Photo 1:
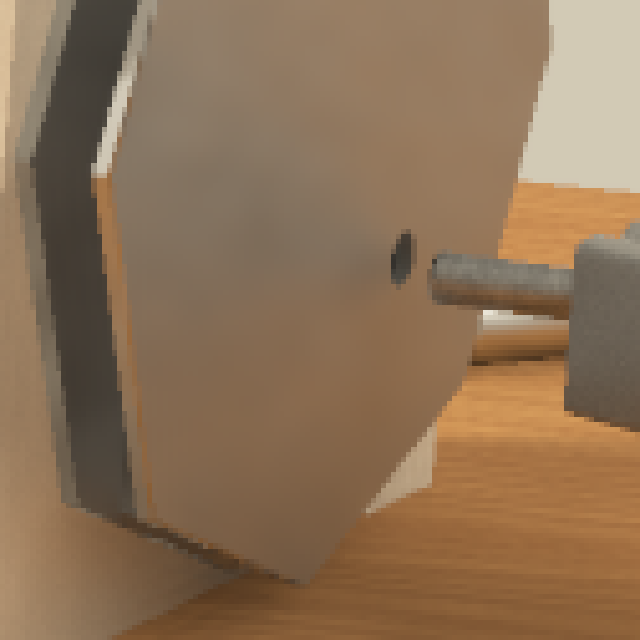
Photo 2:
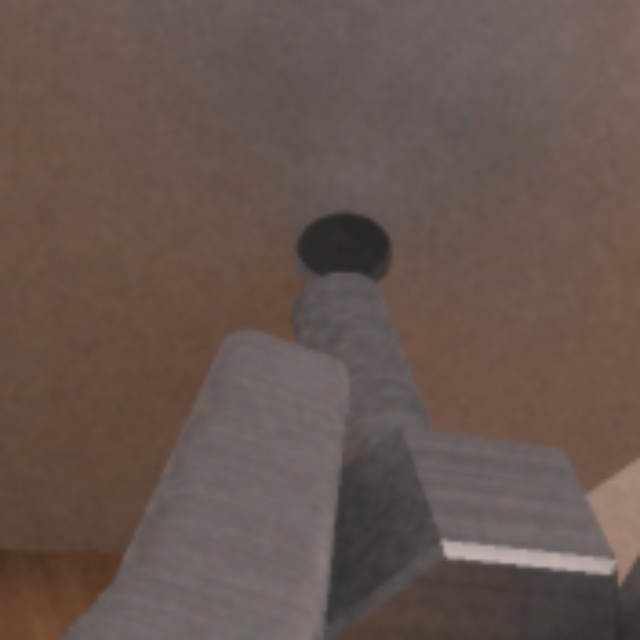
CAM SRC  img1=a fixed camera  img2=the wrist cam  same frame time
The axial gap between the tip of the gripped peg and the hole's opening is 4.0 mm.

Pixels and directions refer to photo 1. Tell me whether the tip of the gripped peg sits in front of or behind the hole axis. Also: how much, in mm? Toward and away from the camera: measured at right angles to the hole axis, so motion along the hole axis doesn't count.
0.3 mm behind
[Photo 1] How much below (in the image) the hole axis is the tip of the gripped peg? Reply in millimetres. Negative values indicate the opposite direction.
1.3
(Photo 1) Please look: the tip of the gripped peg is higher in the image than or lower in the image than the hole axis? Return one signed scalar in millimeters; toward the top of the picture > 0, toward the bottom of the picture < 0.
-1.3
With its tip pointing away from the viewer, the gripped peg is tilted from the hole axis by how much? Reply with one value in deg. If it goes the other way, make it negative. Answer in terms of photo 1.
-12
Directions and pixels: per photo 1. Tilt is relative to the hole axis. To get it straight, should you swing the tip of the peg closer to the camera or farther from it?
farther
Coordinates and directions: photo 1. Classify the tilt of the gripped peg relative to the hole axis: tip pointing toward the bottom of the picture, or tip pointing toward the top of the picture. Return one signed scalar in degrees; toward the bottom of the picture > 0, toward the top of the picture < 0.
4
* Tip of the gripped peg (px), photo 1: (433, 276)
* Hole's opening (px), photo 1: (402, 258)
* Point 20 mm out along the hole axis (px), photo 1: (561, 290)
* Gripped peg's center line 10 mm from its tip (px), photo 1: (518, 287)
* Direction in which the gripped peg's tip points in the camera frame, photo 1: [-0.98, -0.13, 0.12]
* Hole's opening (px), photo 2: (343, 255)
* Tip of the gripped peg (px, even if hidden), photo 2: (334, 303)
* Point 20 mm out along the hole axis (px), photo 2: (349, 447)
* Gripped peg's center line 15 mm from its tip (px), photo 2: (390, 466)
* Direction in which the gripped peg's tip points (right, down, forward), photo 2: [-0.29, -0.49, 0.82]
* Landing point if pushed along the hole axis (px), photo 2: (334, 270)
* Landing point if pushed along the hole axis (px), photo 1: (401, 270)
